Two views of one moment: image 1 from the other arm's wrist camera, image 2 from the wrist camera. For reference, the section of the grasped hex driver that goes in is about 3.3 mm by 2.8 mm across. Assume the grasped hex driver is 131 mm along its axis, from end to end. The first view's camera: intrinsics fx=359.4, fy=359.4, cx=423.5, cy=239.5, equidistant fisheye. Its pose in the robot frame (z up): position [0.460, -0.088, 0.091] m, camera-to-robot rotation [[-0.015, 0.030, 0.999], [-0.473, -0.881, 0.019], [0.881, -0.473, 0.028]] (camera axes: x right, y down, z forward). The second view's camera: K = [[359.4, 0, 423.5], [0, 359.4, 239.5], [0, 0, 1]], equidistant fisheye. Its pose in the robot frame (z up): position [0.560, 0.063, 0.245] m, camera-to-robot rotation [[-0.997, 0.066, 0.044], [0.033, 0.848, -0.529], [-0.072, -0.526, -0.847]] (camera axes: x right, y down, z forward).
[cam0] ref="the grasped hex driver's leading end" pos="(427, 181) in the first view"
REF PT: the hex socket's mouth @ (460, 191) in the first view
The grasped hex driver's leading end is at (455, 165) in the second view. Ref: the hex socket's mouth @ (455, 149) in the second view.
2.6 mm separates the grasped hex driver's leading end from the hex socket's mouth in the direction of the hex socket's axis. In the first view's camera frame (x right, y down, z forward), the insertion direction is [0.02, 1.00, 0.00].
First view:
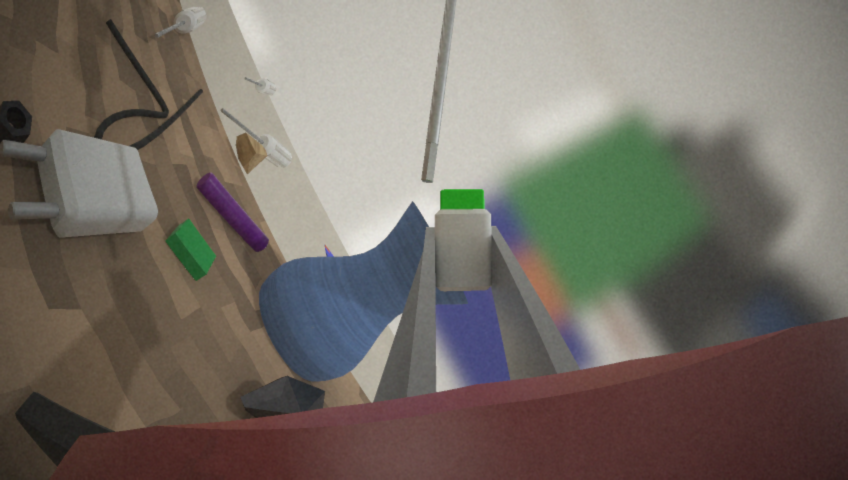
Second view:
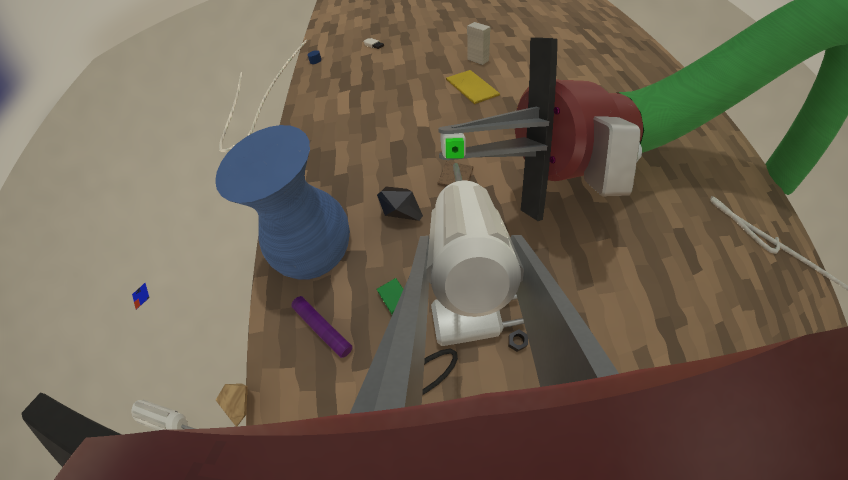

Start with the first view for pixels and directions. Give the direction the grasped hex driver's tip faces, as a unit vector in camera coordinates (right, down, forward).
[-0.13, 0.99, -0.07]
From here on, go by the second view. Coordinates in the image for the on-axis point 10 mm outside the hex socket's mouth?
(457, 154)
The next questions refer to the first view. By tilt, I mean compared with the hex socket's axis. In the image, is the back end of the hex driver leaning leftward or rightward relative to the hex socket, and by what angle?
Rightward, 8.0°
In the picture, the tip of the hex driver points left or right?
left
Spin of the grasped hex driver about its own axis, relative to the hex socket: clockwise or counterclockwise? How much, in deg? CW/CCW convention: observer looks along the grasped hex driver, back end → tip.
Hard to tell from this view: somewhere between 9.0° clockwise and 27.0° counterclockwise. A closer look or another angle would help.
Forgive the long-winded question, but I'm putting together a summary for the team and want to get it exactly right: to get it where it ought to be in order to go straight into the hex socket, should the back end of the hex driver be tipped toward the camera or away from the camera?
Toward
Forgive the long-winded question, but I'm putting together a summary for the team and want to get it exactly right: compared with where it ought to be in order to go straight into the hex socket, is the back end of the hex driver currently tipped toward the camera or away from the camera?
Away
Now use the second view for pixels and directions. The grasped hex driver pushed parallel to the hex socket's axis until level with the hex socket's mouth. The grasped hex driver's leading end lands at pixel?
(455, 164)
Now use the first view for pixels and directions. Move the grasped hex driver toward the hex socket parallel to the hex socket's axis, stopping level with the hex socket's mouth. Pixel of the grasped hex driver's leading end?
(427, 192)
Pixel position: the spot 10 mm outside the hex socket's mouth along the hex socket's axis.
(459, 152)
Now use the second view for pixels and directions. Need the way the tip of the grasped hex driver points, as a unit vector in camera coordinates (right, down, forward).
[0.05, -0.39, 0.92]
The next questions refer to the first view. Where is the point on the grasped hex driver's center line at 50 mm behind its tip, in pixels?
(448, 22)
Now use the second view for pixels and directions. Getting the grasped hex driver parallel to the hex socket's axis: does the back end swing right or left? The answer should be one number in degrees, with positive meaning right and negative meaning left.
1.1
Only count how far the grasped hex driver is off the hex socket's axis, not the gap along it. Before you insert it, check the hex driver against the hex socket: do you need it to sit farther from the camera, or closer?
Closer
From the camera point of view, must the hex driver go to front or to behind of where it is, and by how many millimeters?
To front, 8.0 mm
